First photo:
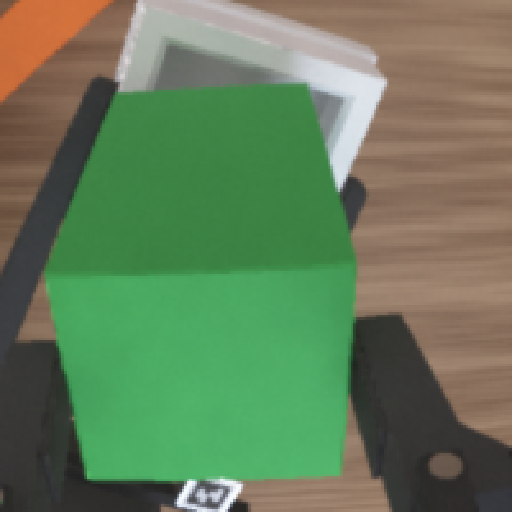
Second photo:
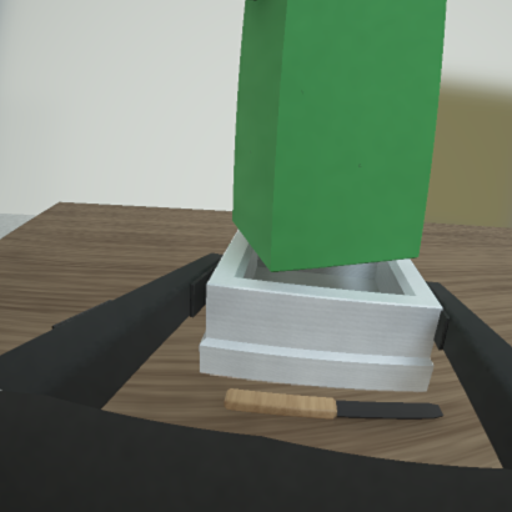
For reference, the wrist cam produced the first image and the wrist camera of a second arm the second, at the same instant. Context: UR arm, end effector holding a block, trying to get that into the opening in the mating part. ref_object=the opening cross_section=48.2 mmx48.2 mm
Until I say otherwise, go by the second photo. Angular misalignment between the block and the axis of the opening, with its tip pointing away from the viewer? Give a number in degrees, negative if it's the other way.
1.4

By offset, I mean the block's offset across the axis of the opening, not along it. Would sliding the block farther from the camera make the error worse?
No

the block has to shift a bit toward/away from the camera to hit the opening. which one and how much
away, 2.8 mm

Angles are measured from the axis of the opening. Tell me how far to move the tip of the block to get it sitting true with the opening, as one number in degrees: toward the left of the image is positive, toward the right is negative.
3.1°

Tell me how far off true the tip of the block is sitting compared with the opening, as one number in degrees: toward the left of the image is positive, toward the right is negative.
-3.1°

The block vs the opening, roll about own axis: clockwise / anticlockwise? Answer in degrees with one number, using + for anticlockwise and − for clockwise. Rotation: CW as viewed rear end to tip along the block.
21.9

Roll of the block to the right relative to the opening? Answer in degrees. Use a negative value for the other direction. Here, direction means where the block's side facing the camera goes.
21.9

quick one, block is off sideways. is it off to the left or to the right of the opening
to the left

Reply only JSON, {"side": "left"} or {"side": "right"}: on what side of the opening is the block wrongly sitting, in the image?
{"side": "left"}
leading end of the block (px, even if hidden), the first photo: (216, 173)
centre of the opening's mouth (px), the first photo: (228, 156)
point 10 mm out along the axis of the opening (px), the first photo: (231, 173)
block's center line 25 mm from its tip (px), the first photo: (214, 221)
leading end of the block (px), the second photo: (318, 239)
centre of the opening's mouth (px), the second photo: (323, 256)
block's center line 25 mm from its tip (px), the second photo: (323, 163)
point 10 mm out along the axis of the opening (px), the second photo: (327, 228)
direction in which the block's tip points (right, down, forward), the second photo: [-0.08, 0.96, 0.28]
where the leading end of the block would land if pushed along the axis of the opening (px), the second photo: (315, 258)
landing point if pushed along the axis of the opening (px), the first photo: (215, 162)
